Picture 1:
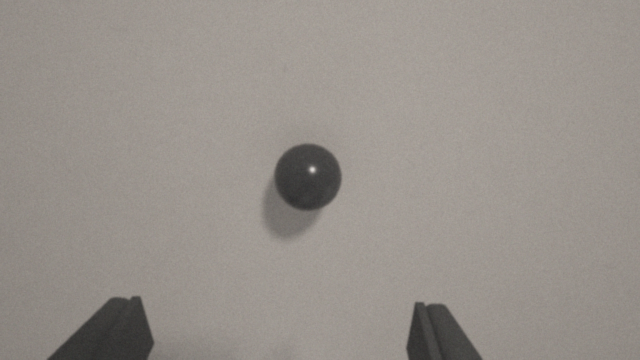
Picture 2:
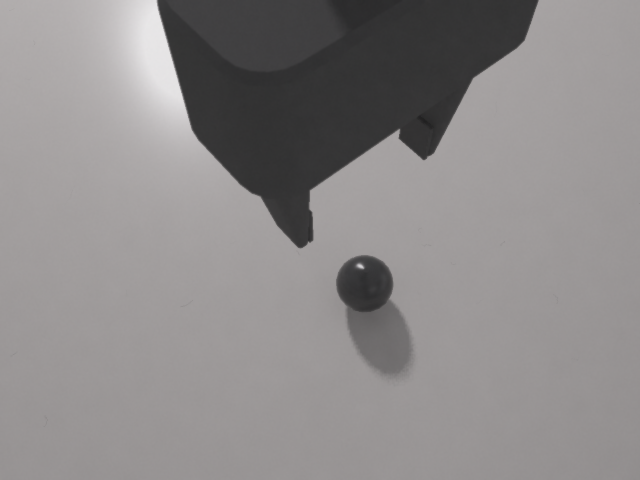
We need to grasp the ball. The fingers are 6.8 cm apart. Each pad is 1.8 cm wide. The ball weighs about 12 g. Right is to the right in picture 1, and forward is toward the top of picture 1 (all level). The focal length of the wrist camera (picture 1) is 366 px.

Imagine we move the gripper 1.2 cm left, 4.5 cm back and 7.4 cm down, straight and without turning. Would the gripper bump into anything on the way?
No.
